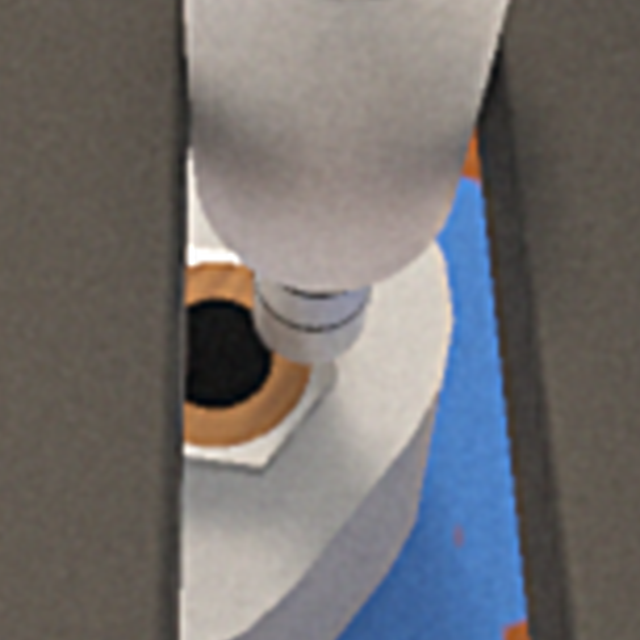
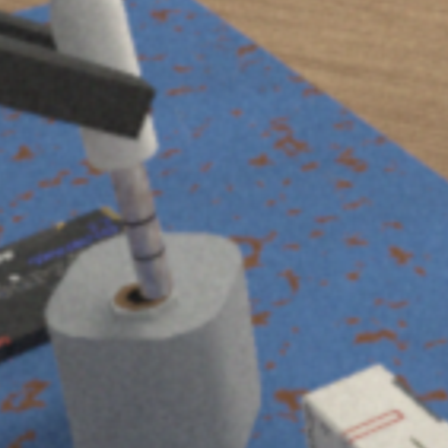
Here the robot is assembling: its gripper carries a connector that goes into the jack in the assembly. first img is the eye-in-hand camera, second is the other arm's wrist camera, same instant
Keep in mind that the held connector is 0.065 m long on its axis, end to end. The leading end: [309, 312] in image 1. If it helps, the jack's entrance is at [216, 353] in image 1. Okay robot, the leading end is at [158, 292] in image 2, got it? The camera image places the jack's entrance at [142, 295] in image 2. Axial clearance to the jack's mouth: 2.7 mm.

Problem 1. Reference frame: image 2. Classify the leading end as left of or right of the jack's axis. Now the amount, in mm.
right, 3 mm

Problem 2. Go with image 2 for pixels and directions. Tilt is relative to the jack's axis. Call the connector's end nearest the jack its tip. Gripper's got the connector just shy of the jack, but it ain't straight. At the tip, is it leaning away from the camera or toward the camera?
Away

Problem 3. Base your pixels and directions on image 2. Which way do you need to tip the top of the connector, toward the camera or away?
away

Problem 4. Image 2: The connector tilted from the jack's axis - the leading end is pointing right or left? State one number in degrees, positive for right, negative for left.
+4.0

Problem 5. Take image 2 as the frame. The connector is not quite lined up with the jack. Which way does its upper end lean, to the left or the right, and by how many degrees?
To the left, 4.0°

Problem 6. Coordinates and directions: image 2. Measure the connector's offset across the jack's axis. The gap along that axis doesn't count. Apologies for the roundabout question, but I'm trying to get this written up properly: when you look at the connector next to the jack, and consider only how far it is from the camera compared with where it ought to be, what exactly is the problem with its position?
It's too close to the camera

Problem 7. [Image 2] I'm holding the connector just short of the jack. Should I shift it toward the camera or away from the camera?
I should shift it away from the camera.
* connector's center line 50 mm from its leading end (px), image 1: [340, 20]
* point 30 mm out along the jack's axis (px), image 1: [204, 167]
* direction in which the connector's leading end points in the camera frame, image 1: [0.00, 0.27, 0.96]
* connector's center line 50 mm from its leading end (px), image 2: [95, 49]
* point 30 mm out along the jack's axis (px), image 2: [116, 153]
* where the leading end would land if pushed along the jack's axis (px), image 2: [160, 304]
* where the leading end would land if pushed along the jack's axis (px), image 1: [309, 326]

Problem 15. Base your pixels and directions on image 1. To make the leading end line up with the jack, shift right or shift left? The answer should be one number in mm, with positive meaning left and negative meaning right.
+5

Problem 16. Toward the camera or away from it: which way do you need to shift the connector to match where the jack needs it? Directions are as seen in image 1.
Toward

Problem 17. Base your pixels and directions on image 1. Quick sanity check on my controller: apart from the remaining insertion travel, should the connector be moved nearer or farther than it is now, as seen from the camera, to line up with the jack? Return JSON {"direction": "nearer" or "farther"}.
{"direction": "nearer"}

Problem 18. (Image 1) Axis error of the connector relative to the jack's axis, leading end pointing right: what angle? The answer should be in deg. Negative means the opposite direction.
-0.7
